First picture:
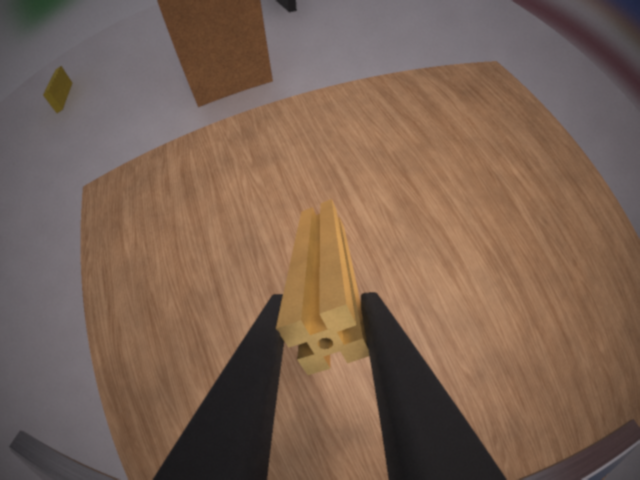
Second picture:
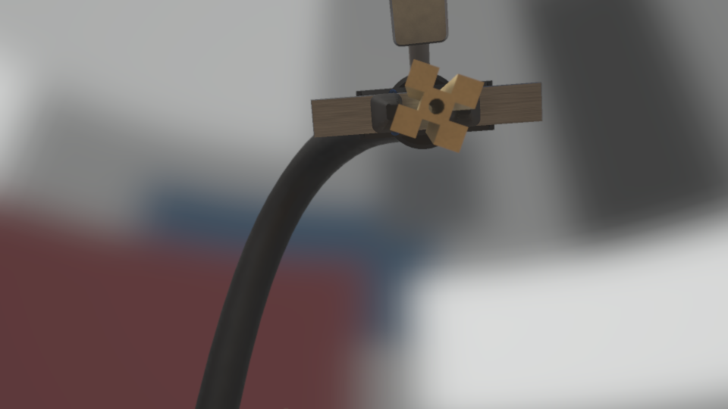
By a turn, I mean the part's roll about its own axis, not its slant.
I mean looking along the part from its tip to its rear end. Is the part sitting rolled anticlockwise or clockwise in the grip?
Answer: Clockwise
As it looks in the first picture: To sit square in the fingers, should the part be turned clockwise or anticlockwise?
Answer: Clockwise
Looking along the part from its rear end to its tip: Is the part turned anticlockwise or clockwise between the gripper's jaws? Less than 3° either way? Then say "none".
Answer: Anticlockwise
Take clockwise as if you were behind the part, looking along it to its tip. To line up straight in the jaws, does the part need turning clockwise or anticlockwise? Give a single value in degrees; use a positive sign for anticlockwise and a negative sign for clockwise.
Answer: -22.5
